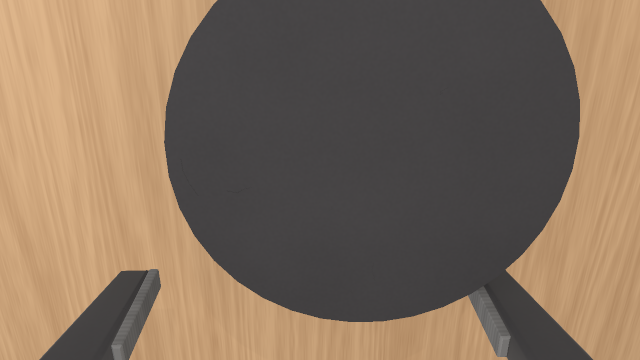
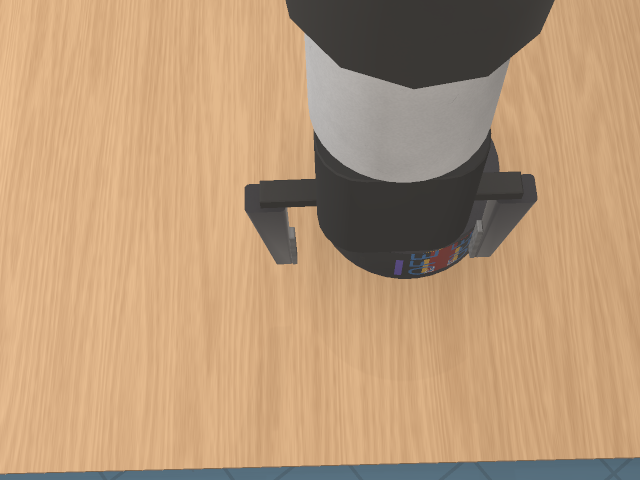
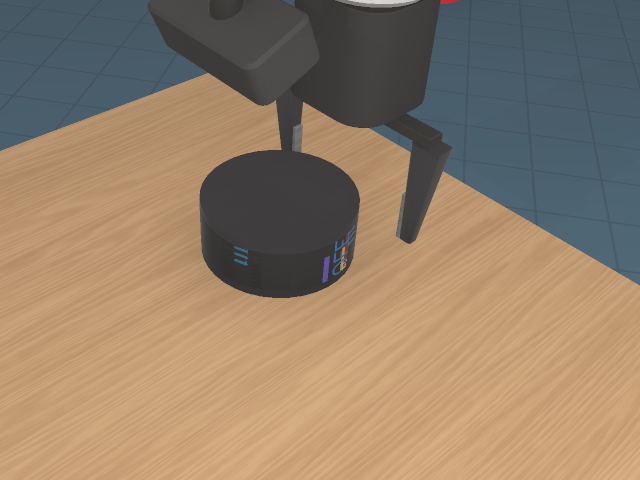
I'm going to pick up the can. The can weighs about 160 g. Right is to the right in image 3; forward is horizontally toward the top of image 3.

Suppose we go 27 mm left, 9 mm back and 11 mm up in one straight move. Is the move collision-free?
No
